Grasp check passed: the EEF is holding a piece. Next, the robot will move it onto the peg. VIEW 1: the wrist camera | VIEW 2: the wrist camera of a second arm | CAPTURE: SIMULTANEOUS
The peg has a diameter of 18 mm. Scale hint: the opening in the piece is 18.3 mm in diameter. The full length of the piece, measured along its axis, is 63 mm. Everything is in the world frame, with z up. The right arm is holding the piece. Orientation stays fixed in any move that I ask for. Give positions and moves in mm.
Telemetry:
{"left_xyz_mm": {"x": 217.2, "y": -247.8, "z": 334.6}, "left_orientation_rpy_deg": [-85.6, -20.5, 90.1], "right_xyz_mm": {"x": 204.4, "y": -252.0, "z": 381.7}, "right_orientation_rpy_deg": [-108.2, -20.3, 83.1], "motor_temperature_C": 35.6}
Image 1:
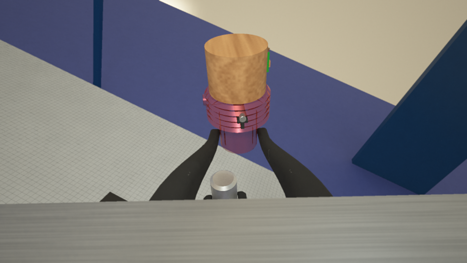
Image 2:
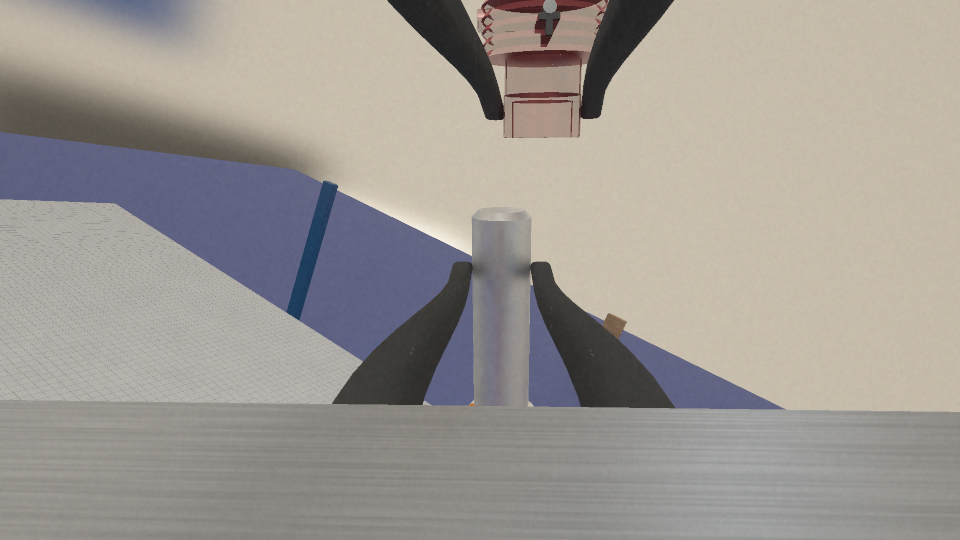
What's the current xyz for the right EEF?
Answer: {"x": 204.4, "y": -252.0, "z": 381.7}
